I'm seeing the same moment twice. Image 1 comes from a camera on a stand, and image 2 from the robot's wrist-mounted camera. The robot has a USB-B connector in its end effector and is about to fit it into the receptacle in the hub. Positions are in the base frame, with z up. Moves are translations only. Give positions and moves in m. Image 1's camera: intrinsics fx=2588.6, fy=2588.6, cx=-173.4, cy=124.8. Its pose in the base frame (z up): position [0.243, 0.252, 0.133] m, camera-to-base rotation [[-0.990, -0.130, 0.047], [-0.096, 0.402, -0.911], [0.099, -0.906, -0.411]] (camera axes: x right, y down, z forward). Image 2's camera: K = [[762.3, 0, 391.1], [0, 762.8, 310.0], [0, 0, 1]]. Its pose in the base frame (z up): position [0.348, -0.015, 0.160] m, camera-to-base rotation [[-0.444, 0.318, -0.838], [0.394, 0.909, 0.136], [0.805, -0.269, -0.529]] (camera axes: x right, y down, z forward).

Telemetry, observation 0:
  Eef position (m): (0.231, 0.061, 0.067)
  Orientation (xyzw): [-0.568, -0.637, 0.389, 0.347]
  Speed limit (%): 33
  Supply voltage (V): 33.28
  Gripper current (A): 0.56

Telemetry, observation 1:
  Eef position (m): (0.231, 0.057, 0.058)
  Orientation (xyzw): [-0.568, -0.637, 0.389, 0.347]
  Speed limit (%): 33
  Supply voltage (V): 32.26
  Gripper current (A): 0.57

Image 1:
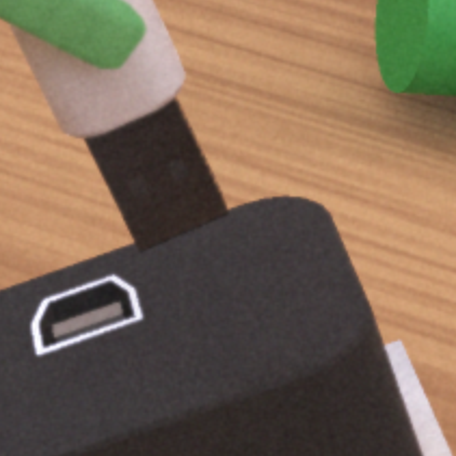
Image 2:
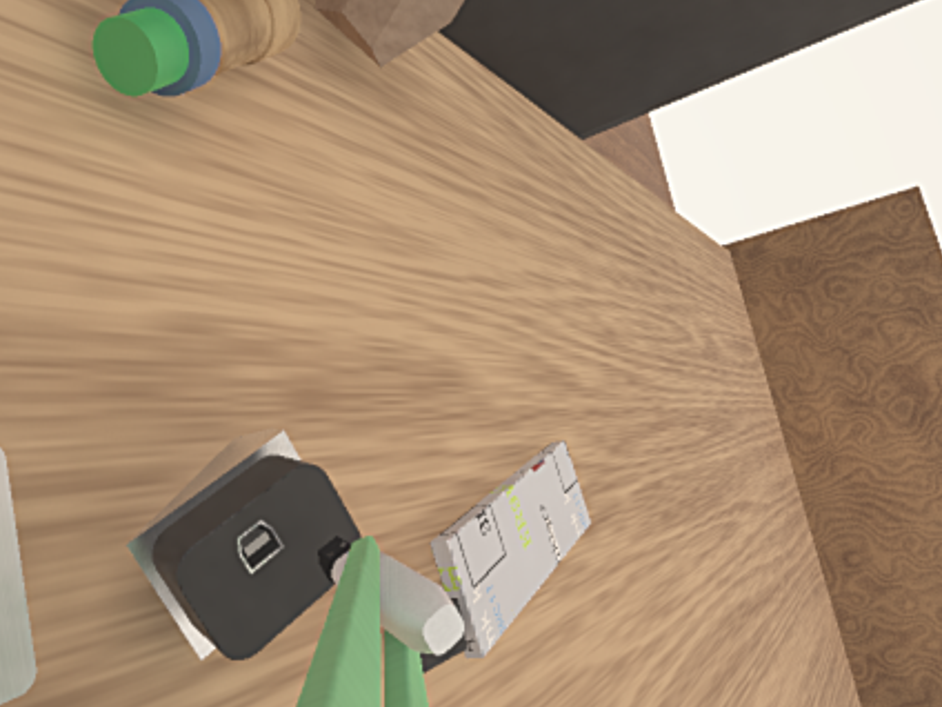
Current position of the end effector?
(0.231, 0.057, 0.058)
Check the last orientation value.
[-0.568, -0.637, 0.389, 0.347]
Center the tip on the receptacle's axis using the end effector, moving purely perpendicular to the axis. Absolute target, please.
(0.242, 0.049, 0.053)
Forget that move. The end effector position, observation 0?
(0.231, 0.061, 0.067)
